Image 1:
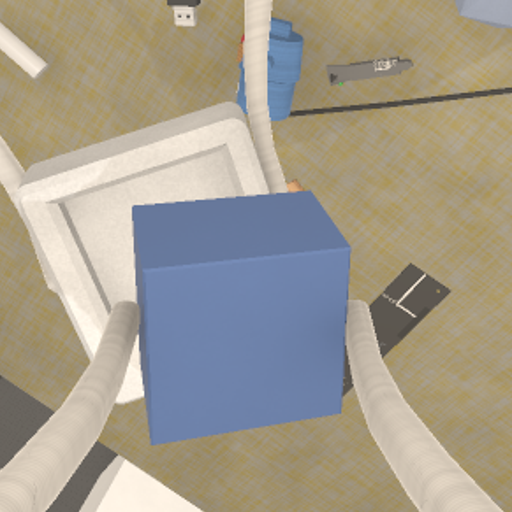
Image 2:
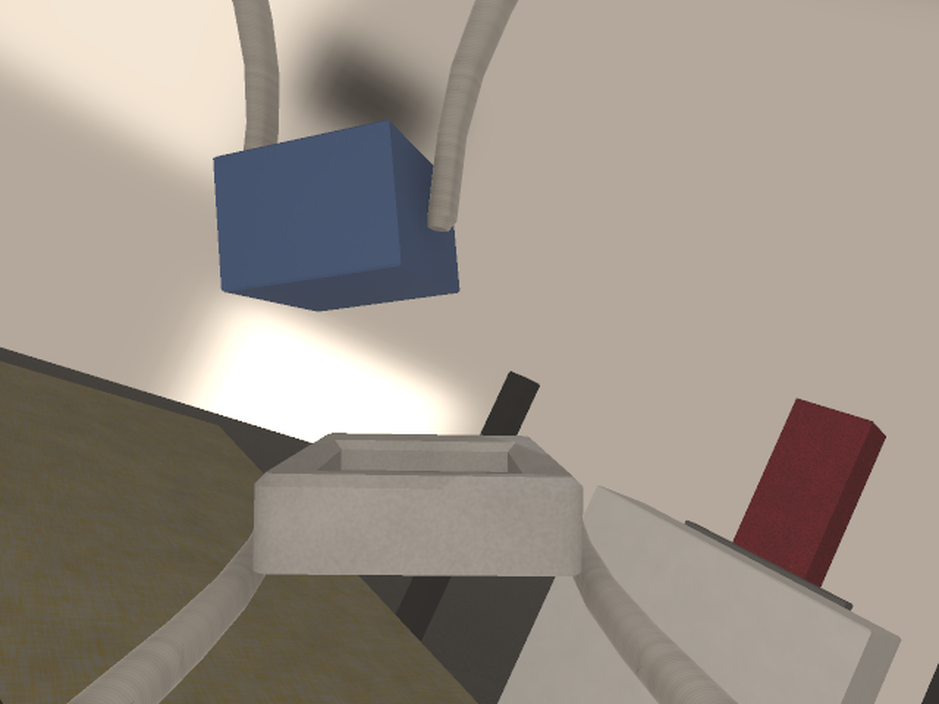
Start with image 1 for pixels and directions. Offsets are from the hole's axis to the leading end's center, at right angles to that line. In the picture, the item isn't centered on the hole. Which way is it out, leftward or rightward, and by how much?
Rightward, 12 mm
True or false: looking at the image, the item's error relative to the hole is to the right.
True
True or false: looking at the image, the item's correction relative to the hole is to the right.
False
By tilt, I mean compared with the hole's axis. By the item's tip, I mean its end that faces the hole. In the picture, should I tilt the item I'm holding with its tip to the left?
No
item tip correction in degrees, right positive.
6.9
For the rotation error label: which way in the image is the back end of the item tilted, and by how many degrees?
Right, 6.9°
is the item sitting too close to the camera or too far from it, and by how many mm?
too close to the camera, 10 mm
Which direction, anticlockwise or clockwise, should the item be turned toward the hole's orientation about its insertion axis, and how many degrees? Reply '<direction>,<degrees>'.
anticlockwise,17.7
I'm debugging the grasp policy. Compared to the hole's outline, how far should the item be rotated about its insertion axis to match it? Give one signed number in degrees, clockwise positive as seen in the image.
-17.7°
